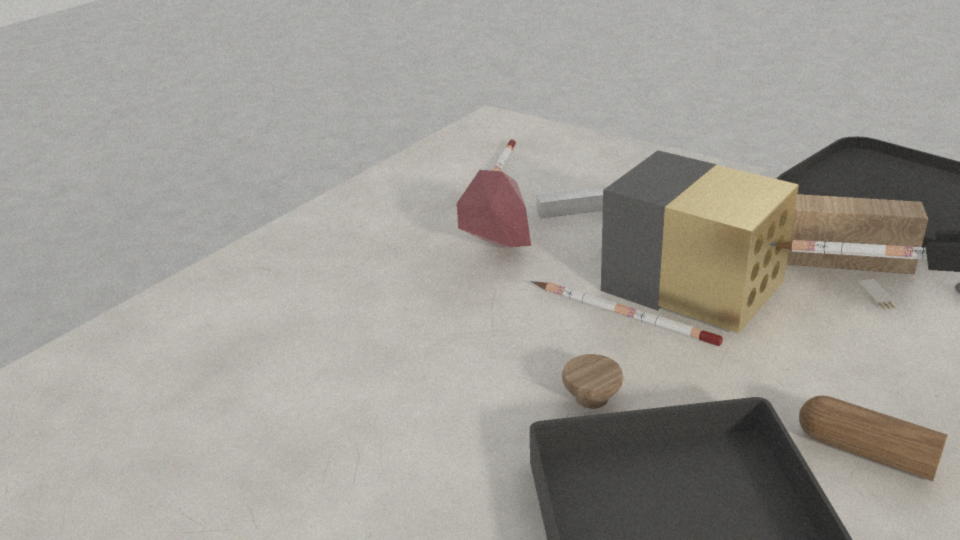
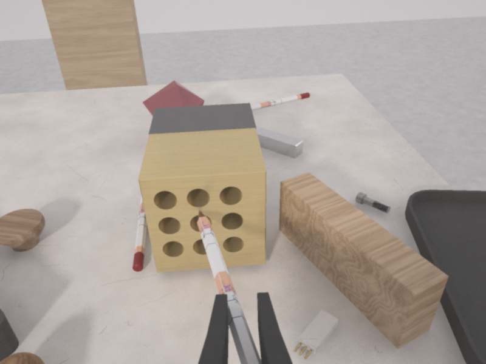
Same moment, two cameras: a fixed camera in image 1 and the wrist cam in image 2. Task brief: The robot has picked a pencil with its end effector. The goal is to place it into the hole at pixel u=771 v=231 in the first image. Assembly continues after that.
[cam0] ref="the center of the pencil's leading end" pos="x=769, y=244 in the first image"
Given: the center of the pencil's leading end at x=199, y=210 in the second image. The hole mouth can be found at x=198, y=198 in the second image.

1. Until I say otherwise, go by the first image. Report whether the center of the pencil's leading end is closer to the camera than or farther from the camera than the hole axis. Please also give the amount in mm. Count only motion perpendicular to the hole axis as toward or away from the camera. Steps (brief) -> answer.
The first image: leading end at x=769, y=244, hole at x=771, y=231
The second image: leading end at x=199, y=210, hole at x=198, y=198
Let g be the gap along the axis, d the offset away from the first image's camera, and s the offset downward in the first image
s ≈ 7.9 mm
In the first image it looks 1.5 mm out along the axis: 0.96 g + 0.28 d = 1.5
In the second image it looks 0.8 mm across the axis (right is positive): 0.91 d - 0.42 s = 0.8
Solving: g = 0.2 mm, d = 4.5 mm
=> Farther, 4.5 mm
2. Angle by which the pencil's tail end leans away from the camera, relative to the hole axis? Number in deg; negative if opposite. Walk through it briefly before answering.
If it were straight, the pencil would be seen about 74° from end-on
It's seen about 78° from end-on
Its tail end leans 78 - 74 = 4° farther from the camera, so its leading end points closer to the camera
=> 4
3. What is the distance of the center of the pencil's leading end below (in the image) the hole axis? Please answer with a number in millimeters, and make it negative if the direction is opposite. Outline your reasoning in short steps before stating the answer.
Leading end at x=769, y=244, hole at x=771, y=231
Gap along the axis ≈ 0.2 mm
Pushed straight in, it lands at x=769, y=244
Its miss has a component of 12.5 px down in the image
Scale that way ≈ 1.57 px/mm
Offset = 12.5 / 1.57 = 8.0 mm
=> 8.0
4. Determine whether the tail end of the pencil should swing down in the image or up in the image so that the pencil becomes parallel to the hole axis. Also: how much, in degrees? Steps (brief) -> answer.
Leading end at x=769, y=244
50 mm back along its center line: x=853, y=249
If it were straight, that would be at x=848, y=266
The difference has a component of 18.0 px up in the image
At about 1.64 px/mm, that's 18.0 / 1.64 = 11.0 mm
Its tail end leans asin(11.0 / 50) = 13° that way, so its leading end points down in the image
=> Down, 13°
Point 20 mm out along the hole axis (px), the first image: x=802, y=240
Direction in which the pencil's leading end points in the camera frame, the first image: [-0.87, -0.07, 0.49]
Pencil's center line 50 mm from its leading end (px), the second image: x=214, y=255
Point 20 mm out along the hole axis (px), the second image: x=198, y=218
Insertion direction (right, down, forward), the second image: [-0.08, -0.54, 0.83]
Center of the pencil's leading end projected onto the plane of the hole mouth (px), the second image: x=199, y=210
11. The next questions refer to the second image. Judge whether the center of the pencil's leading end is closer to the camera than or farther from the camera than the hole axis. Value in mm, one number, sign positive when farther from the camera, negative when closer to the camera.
9.1
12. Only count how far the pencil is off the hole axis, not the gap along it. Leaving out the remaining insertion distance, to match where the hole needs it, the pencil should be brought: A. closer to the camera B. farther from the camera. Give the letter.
A
